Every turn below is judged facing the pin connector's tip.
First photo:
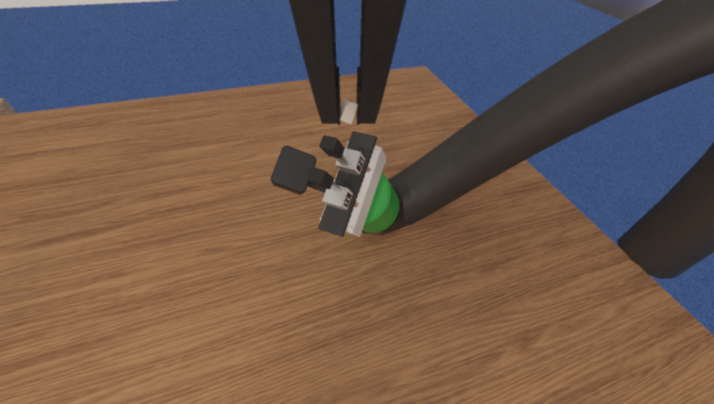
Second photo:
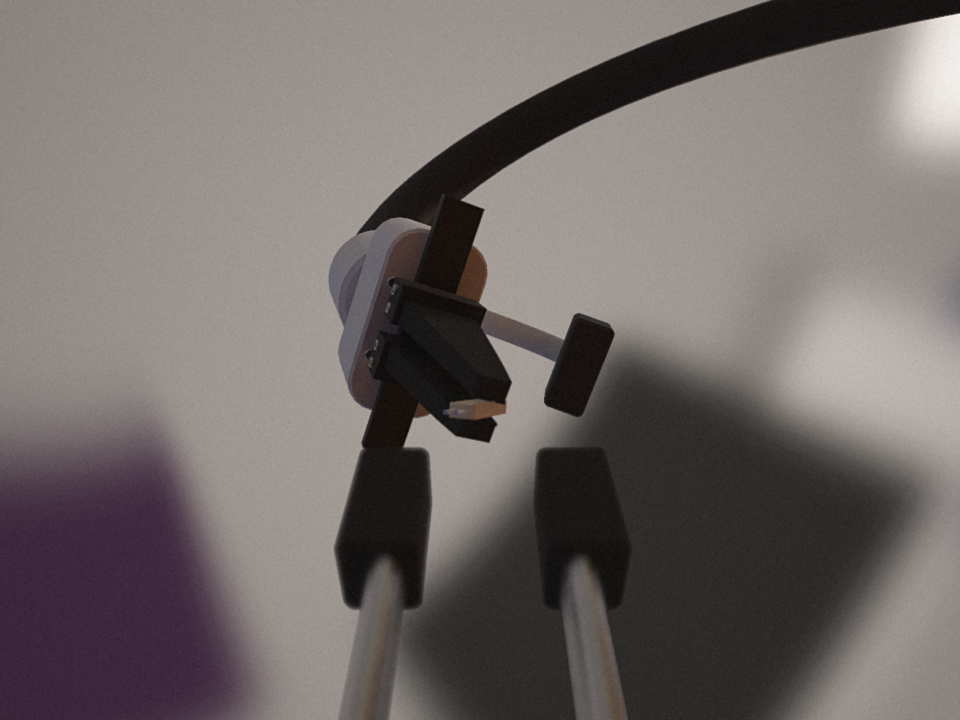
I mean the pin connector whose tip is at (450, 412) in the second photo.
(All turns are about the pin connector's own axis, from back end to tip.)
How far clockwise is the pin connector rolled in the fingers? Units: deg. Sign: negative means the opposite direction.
-21
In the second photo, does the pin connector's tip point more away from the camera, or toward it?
toward
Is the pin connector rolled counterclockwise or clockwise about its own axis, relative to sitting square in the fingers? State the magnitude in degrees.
counterclockwise, 21 deg
